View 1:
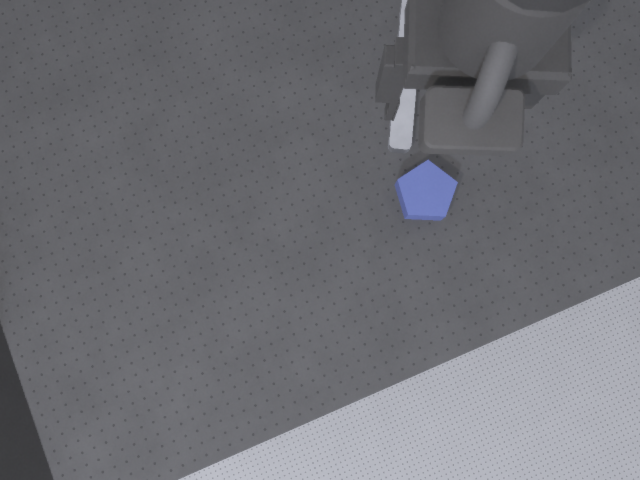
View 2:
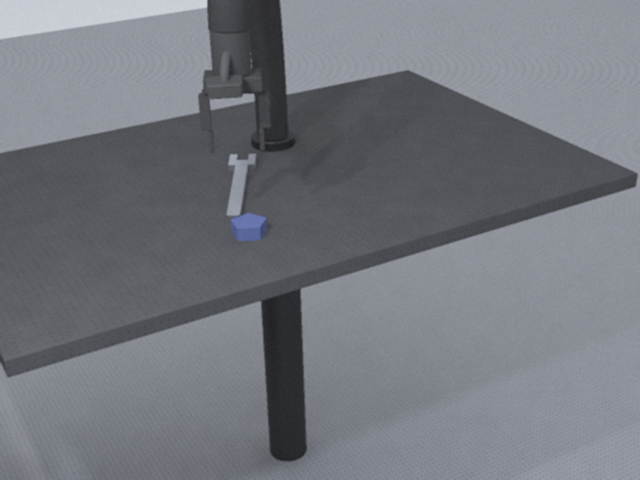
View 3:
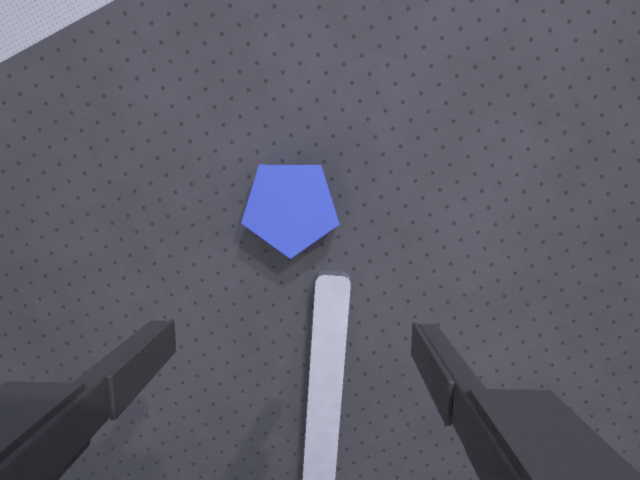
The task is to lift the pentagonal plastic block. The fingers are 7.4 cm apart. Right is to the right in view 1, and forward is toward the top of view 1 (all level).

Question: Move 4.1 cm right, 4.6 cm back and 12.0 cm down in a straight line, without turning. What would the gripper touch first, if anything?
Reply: The pentagonal plastic block
